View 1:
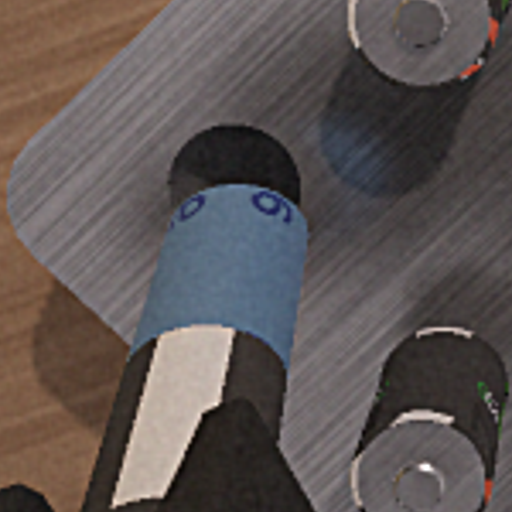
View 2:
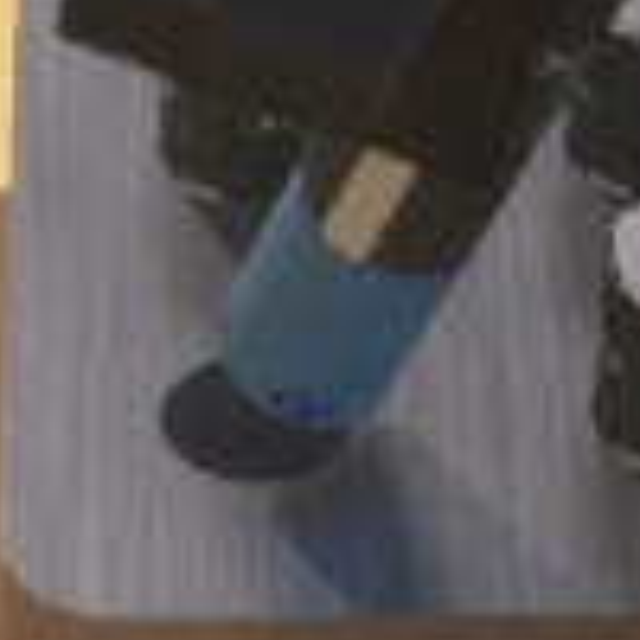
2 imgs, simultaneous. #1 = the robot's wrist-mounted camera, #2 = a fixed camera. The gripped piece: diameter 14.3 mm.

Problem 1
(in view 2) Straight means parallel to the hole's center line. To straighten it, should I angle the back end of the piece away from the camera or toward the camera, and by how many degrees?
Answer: Away from the camera, 8 degrees
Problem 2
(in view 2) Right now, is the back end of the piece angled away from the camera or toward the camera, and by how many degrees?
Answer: Toward the camera, 8 degrees
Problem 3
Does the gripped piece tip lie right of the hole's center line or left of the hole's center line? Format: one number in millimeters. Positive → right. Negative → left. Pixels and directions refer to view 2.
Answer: 3.6
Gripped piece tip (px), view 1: (239, 233)
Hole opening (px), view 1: (234, 187)
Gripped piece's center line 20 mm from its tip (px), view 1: (202, 396)
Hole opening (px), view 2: (254, 417)
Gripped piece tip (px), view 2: (302, 355)
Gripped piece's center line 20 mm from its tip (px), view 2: (398, 188)
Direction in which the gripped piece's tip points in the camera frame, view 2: [-0.35, 0.56, 0.75]
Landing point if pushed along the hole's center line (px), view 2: (301, 416)
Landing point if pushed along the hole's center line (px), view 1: (257, 209)
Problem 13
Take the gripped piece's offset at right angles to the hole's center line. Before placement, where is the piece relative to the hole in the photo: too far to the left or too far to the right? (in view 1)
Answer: It's too far to the right.
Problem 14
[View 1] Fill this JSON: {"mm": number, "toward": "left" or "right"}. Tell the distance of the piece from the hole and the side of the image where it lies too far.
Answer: {"mm": 2.5, "toward": "right"}
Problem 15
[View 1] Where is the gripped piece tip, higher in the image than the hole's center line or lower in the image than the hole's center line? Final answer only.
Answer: Lower
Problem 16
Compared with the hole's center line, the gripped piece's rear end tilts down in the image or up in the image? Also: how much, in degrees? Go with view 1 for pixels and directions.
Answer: Down, 20°
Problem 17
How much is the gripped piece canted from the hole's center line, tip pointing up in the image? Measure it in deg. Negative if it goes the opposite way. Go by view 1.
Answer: 20
